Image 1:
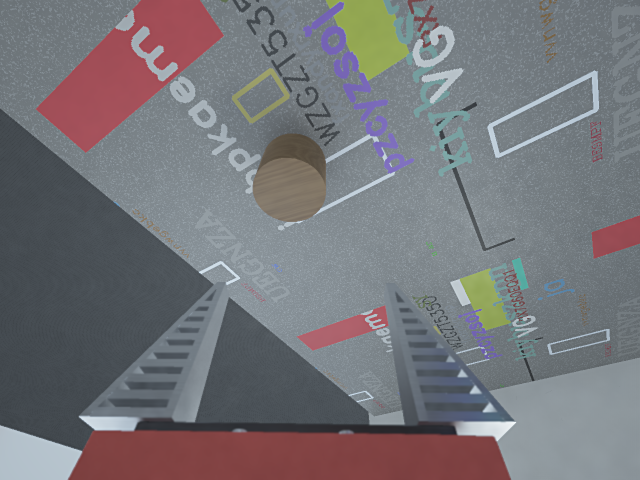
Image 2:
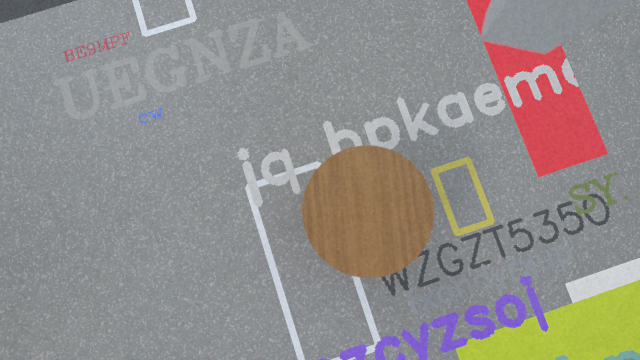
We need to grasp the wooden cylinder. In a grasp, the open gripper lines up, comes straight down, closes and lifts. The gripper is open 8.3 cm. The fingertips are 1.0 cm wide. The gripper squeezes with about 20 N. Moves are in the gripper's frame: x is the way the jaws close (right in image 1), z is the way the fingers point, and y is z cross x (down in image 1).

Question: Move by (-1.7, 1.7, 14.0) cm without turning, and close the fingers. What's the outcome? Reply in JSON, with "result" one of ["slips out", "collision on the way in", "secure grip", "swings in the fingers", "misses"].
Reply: {"result": "secure grip"}

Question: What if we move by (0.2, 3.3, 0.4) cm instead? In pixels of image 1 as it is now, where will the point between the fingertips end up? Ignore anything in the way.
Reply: (311, 320)

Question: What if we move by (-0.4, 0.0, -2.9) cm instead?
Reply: (294, 336)
